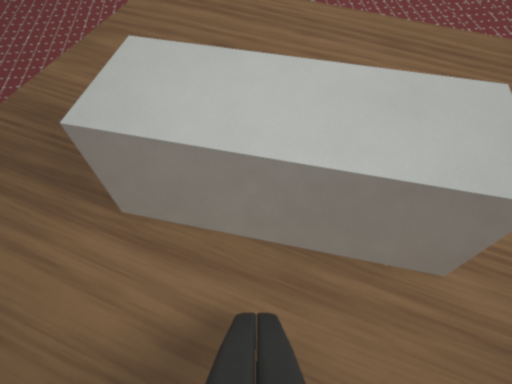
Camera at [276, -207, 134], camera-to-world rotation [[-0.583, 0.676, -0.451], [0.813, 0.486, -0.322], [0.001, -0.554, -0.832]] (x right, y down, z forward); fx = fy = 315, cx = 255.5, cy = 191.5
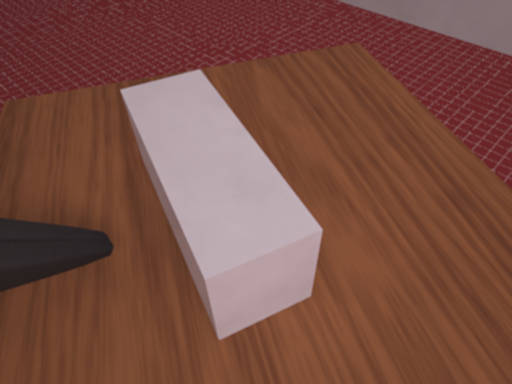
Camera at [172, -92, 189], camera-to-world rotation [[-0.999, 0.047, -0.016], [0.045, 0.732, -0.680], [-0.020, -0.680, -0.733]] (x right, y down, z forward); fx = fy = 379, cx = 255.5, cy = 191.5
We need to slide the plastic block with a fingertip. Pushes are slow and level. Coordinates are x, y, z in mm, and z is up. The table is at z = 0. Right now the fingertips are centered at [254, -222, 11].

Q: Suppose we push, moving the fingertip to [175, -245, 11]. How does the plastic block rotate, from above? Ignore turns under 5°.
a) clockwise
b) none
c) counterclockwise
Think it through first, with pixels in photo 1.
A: The push goes from [256, 317] to [311, 156].
In photo 1, it goes mostly up.
The center of mass is at [288, 157]. Projected to the push's height, it's at [284, 182].
The push's line passes right of the center of mass.
Pushing up, right of the center of mass, turns it counterclockwise.
Answer: c

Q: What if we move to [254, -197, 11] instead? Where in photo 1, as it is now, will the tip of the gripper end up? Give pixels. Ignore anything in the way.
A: [314, 361]

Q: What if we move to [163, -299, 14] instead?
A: [241, 96]
